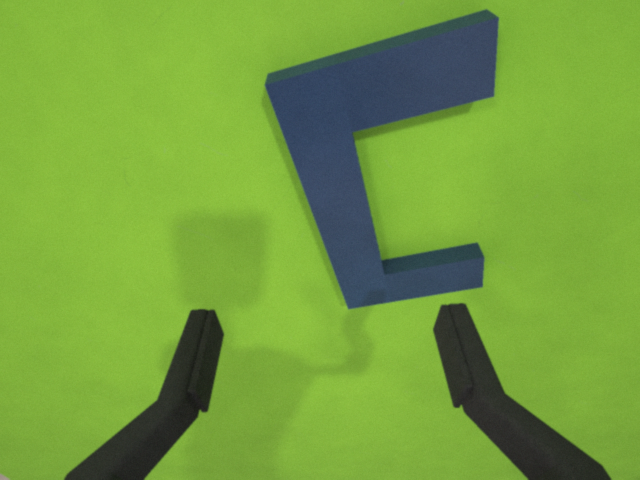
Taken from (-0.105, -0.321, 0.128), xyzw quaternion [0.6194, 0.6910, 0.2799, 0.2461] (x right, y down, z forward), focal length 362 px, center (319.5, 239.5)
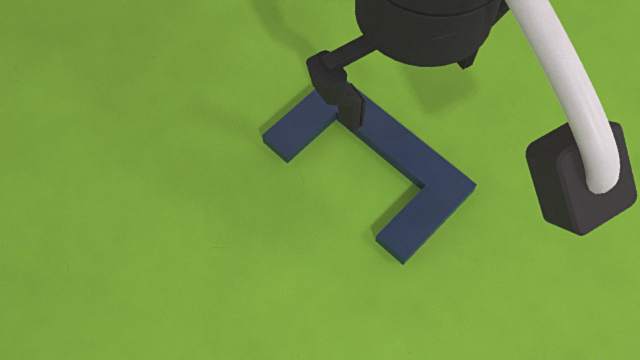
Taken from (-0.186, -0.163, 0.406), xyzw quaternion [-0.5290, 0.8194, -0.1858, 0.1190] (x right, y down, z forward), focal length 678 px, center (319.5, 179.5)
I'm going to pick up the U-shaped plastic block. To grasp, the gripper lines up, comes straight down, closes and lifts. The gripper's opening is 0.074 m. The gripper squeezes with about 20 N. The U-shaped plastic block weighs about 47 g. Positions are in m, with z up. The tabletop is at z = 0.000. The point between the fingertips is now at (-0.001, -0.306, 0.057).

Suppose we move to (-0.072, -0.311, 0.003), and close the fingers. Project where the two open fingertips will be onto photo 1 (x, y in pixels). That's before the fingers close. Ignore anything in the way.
(219, 47) and (455, 39)

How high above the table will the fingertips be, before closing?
0.003 m

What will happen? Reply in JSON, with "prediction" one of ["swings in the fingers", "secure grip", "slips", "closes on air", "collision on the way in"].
{"prediction": "collision on the way in"}

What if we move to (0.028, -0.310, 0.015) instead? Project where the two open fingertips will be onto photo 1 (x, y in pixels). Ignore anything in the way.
(232, 280) and (386, 277)

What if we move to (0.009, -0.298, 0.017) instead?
(256, 258) and (424, 253)

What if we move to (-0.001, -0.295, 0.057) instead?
(252, 323) and (466, 318)

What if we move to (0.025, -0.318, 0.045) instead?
(201, 329) and (381, 326)

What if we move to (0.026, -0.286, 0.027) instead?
(280, 300) and (443, 297)

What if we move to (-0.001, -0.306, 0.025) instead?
(235, 254) and (417, 249)

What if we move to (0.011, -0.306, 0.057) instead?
(222, 339) and (425, 334)
